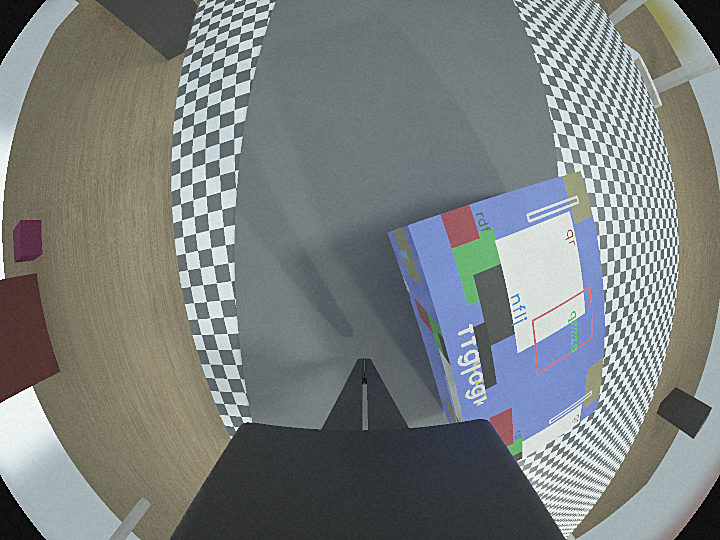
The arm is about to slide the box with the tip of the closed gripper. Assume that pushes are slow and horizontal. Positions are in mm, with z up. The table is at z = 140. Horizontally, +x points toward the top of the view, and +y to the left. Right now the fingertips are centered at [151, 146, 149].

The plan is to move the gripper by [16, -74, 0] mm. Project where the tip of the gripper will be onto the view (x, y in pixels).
[477, 333]

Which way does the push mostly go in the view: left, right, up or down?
right

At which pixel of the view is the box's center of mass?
[507, 327]

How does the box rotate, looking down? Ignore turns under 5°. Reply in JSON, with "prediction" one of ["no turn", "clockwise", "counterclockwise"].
{"prediction": "counterclockwise"}
